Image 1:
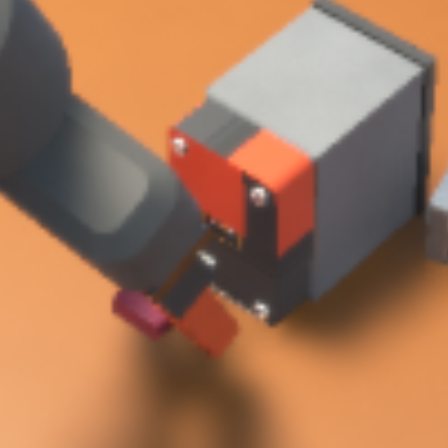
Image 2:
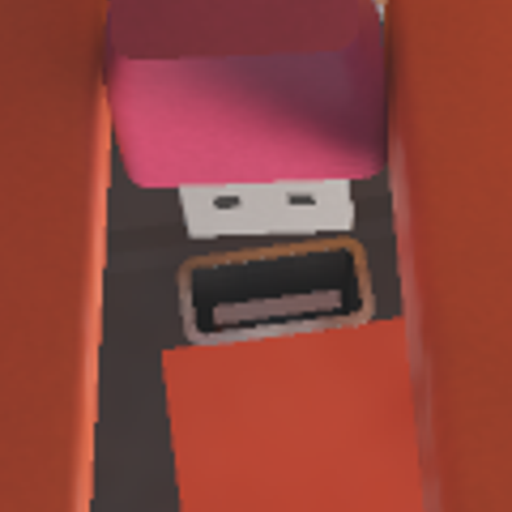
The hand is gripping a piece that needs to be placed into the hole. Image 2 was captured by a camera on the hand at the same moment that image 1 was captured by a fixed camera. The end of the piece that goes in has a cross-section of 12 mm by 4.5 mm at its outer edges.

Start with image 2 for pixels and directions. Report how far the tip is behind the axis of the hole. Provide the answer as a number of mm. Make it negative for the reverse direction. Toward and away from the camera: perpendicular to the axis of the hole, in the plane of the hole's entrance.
2

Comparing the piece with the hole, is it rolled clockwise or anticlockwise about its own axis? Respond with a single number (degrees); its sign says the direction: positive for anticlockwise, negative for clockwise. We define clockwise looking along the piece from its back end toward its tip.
-7.7

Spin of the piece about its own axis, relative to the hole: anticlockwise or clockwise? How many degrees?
clockwise, 7.7°

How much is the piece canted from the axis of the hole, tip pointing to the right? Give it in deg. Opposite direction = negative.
5.0

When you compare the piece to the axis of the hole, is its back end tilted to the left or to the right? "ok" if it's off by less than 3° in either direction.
left

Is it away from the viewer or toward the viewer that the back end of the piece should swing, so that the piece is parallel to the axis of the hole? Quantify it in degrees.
away, 0.9°
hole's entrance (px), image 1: [220, 230]
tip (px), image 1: [198, 255]
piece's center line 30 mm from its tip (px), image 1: [133, 319]
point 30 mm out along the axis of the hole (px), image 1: [149, 289]
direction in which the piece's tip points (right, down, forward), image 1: [0.60, -0.62, 0.50]
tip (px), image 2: [269, 205]
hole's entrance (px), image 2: [275, 290]
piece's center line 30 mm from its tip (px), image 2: [234, 6]
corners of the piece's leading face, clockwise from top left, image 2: [188, 179], [349, 172], [352, 231], [188, 238]
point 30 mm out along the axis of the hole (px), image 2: [280, 102]
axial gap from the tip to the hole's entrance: 10 mm
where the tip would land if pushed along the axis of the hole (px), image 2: [268, 261]
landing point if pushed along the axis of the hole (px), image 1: [221, 236]
